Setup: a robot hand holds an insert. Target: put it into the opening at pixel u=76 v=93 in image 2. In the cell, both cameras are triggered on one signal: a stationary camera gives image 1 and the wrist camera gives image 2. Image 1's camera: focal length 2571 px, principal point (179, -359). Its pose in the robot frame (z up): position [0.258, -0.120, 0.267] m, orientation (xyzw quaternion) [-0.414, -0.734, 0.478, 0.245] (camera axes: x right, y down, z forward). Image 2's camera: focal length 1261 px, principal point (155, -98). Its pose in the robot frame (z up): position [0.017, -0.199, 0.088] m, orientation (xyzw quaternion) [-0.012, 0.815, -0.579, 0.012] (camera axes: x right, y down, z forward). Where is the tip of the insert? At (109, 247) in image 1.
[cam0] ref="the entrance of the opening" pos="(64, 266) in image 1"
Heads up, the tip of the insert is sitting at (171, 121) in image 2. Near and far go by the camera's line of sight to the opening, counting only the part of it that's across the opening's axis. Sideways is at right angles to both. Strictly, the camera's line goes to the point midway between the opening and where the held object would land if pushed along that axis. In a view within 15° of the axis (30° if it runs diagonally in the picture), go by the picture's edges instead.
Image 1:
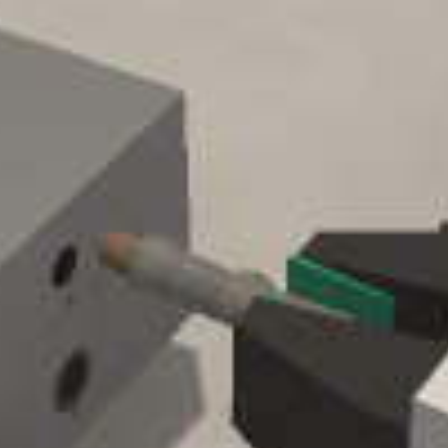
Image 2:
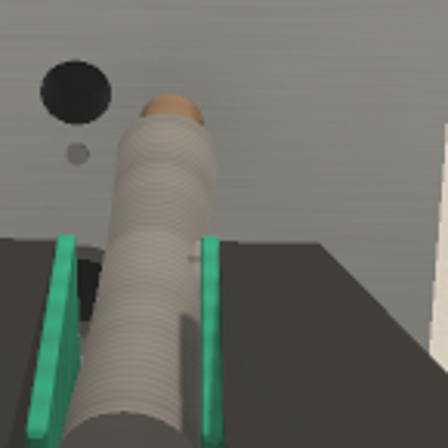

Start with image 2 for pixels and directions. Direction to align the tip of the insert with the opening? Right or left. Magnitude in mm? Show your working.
Tip at (171, 121), opening at (76, 93)
Gap along the axis ≈ 1.8 mm
Pushed straight in, it lands at (172, 111)
Its miss has a component of 97.5 px right
Scale that way ≈ 11.56 px/mm
Offset = 97.5 / 11.56 = 8.4 mm
So: Left, 8.4 mm

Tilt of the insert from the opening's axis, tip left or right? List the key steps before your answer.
Tip at (171, 121)
30 mm back along its center line: (142, 356)
If it were straight, that would be at (161, 356)
The difference has a component of 19.2 px left
At about 15.92 px/mm, that's 19.2 / 15.92 = 1.2 mm
Its back end leans asin(1.2 / 30) = 2° that way, so its tip points right
So: Right

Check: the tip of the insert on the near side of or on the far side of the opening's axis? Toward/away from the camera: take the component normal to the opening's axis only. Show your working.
Image 2: tip at (171, 121), opening at (76, 93)
Image 1: tip at (109, 247), opening at (64, 266)
Let g be the gap along the axis, d the offset away from image 2's camera, and s the offset to the right in image 2
s ≈ 8.4 mm
In image 2 it looks 0.8 mm out along the axis: 0.47 g + 0.88 d - 0.07 s = 0.8
In image 1 it looks 4.9 mm out along the axis: 0.88 g + 0.29 d + 0.37 s = 4.9
Solving: g = 1.8 mm, d = 0.6 mm
So: Far side

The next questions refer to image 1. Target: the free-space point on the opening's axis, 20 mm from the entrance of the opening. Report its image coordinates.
(185, 313)

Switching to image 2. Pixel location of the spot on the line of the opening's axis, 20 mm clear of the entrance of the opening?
(50, 224)

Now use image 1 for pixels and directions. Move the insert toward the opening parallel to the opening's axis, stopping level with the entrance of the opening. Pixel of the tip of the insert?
(98, 243)

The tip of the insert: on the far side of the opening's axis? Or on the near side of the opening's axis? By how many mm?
Far side, 7.1 mm
